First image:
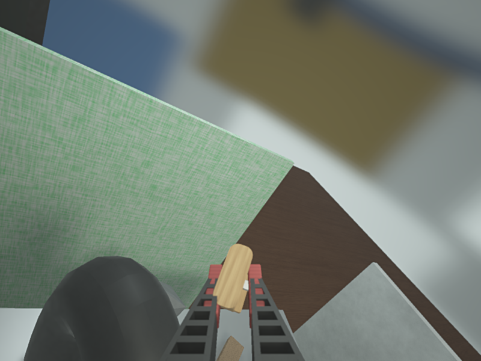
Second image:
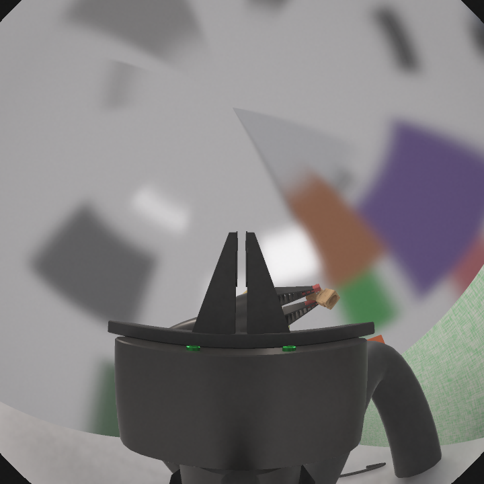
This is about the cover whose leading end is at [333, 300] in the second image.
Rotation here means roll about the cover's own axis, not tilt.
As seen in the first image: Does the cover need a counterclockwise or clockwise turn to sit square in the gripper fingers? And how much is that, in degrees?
Counterclockwise, 19°
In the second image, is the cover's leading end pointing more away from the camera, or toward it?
Toward
